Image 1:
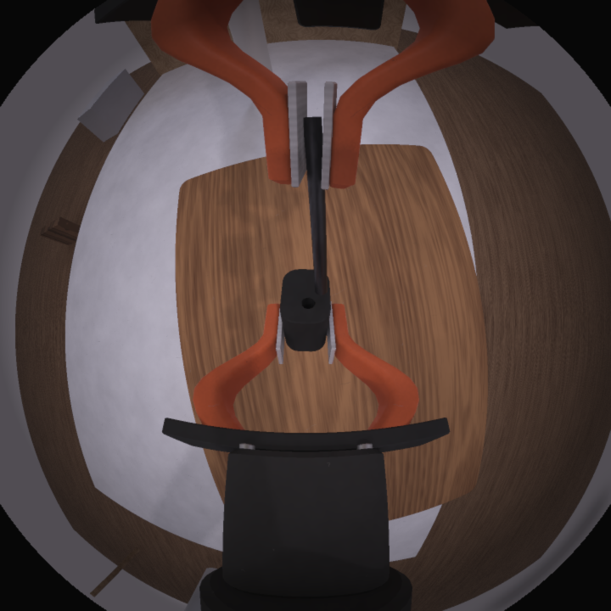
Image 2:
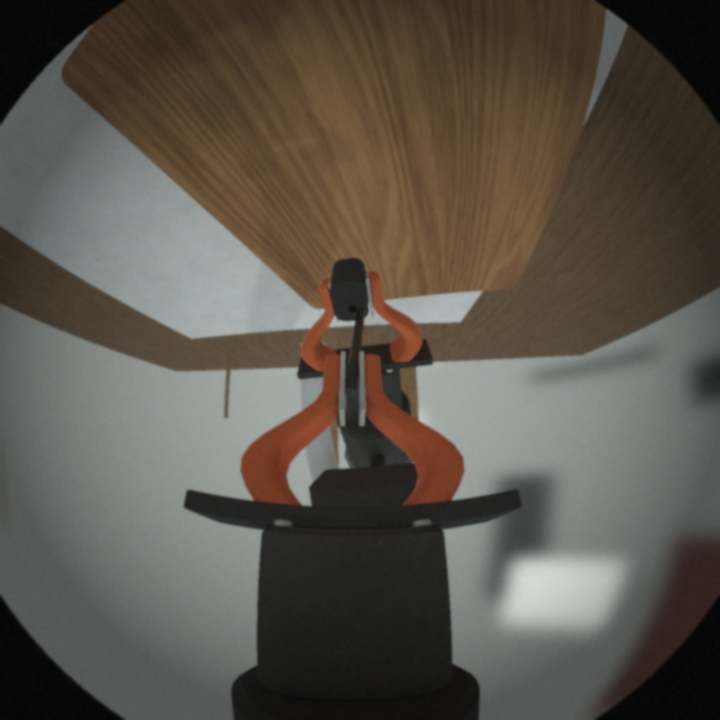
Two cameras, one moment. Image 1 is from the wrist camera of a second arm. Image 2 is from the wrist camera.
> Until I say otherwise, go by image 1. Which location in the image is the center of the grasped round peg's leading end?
(321, 290)

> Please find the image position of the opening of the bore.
(308, 302)

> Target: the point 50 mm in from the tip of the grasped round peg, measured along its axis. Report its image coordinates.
(313, 144)

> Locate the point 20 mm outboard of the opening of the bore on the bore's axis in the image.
(308, 266)

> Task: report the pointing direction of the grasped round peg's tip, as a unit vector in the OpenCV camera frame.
[0.07, 0.67, 0.74]

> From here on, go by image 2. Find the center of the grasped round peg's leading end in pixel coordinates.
(361, 311)

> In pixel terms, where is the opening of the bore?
(352, 309)

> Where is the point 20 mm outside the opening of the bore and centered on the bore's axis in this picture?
(352, 334)

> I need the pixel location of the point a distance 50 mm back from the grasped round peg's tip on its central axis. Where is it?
(351, 377)

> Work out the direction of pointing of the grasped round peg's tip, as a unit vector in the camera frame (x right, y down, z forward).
[0.07, -0.64, 0.76]

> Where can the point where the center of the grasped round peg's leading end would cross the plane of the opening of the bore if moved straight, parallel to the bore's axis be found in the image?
(360, 305)

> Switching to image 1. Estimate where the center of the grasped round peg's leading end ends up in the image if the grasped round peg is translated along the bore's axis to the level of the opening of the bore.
(320, 299)

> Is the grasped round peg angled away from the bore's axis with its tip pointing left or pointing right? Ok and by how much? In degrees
Right, 4°

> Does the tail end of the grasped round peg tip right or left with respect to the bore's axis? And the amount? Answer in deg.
Left, 4°

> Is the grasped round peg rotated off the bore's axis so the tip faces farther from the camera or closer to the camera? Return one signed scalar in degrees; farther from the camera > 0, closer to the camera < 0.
-8

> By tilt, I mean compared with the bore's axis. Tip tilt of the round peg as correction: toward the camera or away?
As correction, the tip should be tilted 8° away from the camera.

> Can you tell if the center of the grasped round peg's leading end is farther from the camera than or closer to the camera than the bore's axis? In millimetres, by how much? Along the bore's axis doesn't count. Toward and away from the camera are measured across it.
Farther, 2 mm
